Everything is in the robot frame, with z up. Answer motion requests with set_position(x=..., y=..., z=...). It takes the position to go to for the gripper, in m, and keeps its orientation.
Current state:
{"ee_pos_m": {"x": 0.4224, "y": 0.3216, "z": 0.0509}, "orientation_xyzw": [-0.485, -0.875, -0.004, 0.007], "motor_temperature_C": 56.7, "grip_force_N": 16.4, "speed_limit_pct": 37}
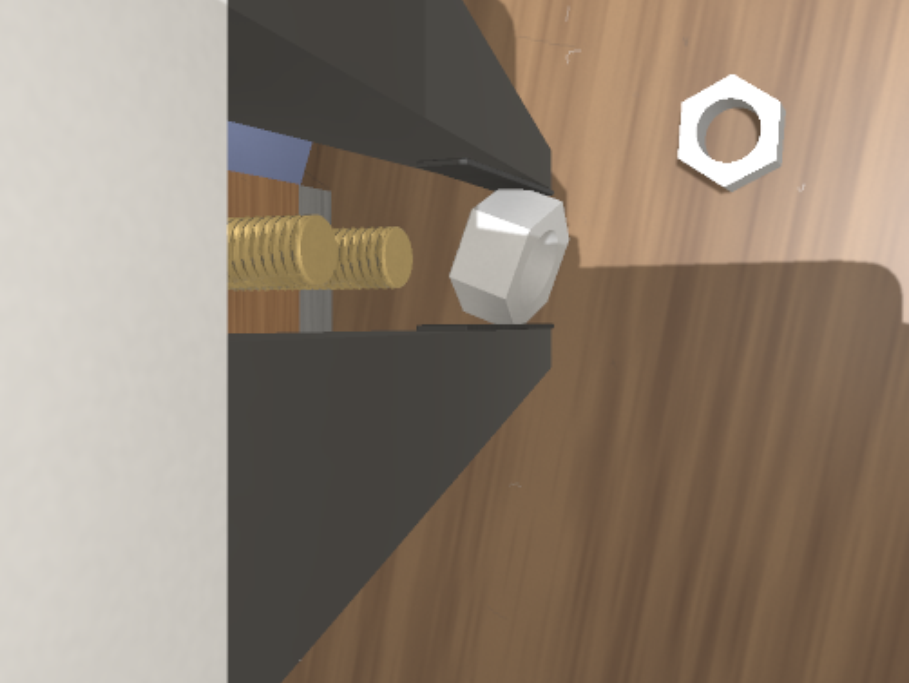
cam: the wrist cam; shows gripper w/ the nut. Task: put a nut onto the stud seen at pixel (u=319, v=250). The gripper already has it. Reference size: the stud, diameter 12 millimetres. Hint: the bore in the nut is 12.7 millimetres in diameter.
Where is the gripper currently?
{"x": 0.4224, "y": 0.3216, "z": 0.0509}
